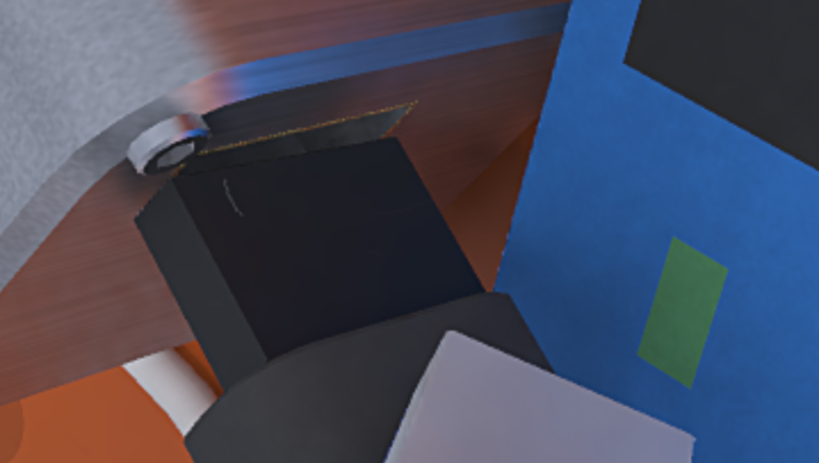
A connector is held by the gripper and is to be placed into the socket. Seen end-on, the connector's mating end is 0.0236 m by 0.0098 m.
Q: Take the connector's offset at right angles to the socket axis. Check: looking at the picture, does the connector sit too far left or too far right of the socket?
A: Too far left
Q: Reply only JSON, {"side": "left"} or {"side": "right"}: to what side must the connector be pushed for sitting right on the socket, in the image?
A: {"side": "right"}
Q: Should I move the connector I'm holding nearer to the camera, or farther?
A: I should move it farther.
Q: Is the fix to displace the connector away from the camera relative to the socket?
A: Yes
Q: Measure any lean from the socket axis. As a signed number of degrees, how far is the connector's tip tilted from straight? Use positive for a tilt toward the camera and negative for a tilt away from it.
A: -2°
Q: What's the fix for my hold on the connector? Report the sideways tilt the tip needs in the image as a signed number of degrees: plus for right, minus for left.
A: -2°
